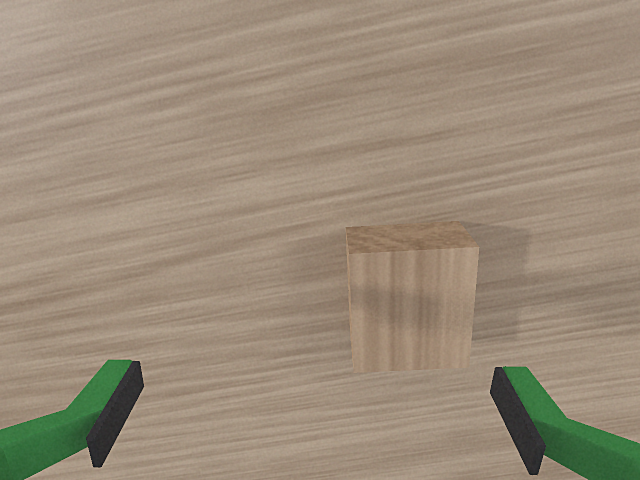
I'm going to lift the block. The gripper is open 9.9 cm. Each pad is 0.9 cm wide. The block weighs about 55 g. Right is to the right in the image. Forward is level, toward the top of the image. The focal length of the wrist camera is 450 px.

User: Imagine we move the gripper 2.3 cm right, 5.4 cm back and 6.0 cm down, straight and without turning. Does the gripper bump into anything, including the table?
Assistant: No

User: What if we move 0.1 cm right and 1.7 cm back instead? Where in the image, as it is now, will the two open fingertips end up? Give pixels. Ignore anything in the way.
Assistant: (155, 419) and (486, 425)
